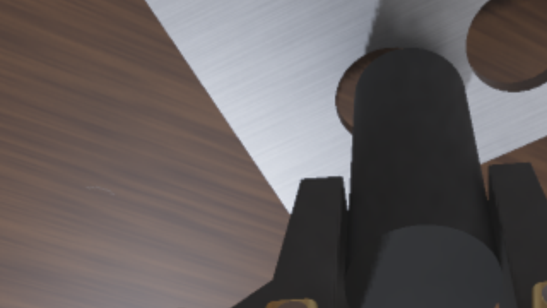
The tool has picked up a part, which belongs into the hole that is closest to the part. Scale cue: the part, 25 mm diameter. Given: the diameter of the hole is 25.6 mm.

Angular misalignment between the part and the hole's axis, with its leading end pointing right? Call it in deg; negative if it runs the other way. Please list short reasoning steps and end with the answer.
Leading end at (410, 99)
50 mm back along its center line: (420, 240)
If it were straight, that would be at (450, 236)
The difference has a component of 30.1 px left
At about 5.87 px/mm, that's 30.1 / 5.87 = 5.1 mm
Its tail end leans asin(5.1 / 50) = 6° that way, so its leading end points right
Final answer: 6

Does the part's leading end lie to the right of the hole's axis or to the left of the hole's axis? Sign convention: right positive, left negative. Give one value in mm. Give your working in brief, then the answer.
Leading end at (410, 99), hole at (391, 99)
Gap along the axis ≈ 3.2 mm
Pushed straight in, it lands at (408, 92)
Its miss has a component of 18.2 px right
Scale that way ≈ 4.39 px/mm
Offset = 18.2 / 4.39 = 4.1 mm
Final answer: 4.1
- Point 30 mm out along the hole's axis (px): (409, 171)
